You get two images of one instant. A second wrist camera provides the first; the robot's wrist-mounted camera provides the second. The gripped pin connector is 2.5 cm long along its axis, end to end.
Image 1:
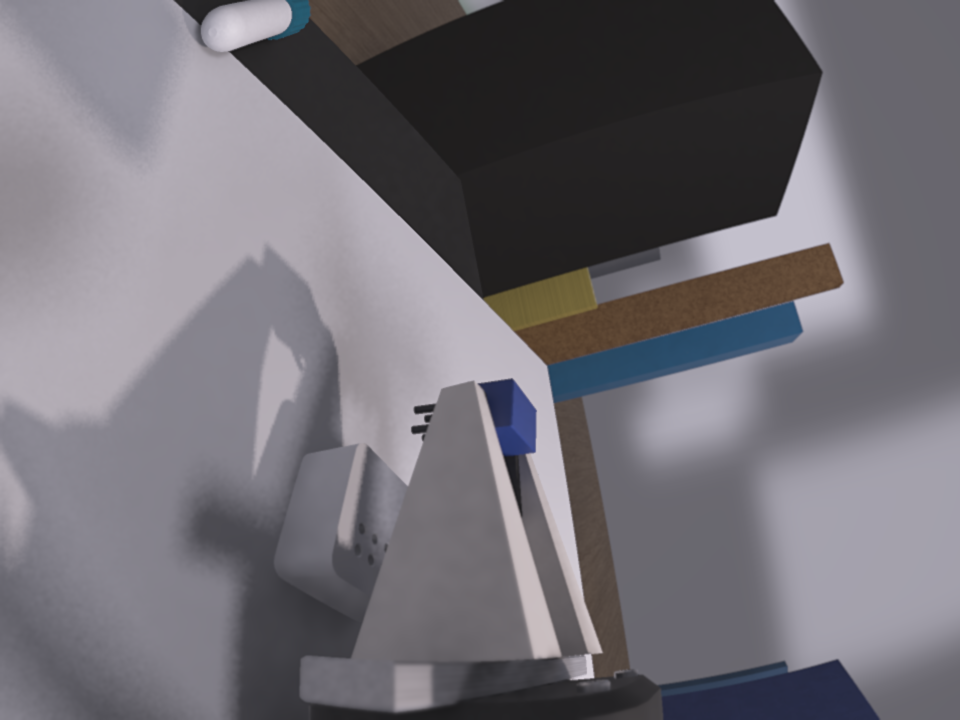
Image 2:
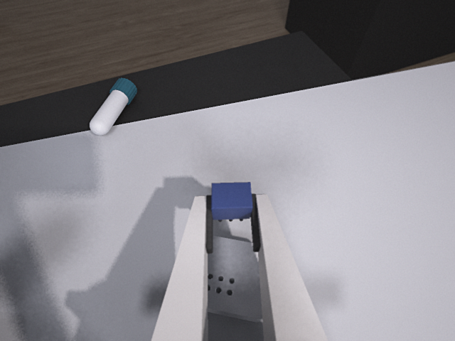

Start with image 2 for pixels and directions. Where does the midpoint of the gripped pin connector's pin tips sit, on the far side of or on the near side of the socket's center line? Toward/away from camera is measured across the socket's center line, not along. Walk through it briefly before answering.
Image 2: tip at x=230, y=214, socket at x=219, y=284
Image 1: tip at x=424, y=428, socket at x=373, y=549
Let g be the gap along the axis, d the offset away from image 2's camera, and s the offset to the right in image 2
s ≈ 5.7 mm
In image 2 it looks 30.4 mm out along the axis: 0.18 g + 0.98 d - 0.11 s = 30.4
In image 1 it looks 14.9 mm out along the axis: 0.83 g + 0.15 d + 0.54 s = 14.9
Solving: g = 8.8 mm, d = 30.0 mm
So: Far side
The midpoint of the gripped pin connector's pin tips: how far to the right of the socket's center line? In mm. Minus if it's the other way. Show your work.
Tip at x=230, y=214, socket at x=219, y=284
Gap along the axis ≈ 9.0 mm
Pushed straight in, it lands at x=230, y=221
Its miss has a component of 11.8 px right
Scale that way ≈ 2.07 px/mm
Offset = 11.8 / 2.07 = 5.7 mm
So: 5.7
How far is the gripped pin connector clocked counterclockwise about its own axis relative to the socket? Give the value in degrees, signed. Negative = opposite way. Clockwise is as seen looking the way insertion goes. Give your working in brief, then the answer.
Across its tip, its midline runs from x=218, y=214 to x=242, y=214
Matched to the socket, that would run from x=218, y=212 to x=242, y=216
So it's rolled about 13° counterclockwise
So: 13
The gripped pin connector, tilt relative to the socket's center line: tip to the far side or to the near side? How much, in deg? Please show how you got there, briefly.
Tip at x=230, y=214
20 mm back along its center line: x=231, y=199
If it were straight, that would be at x=231, y=195
The difference has a component of 4.4 px to the near side
At about 2.11 px/mm, that's 4.4 / 2.11 = 2.1 mm
Its rear end leans asin(2.1 / 20) = 6° that way, so its tip points to the far side
So: 6 degrees to the far side
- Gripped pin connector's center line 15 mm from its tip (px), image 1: x=482, y=422
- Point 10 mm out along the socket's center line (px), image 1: x=413, y=545
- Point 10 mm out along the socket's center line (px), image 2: x=219, y=279
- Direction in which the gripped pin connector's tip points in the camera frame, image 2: [-0.01, 0.46, 0.89]
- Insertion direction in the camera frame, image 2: [0.00, 0.55, 0.84]
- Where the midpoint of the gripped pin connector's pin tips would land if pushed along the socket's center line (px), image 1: x=393, y=435
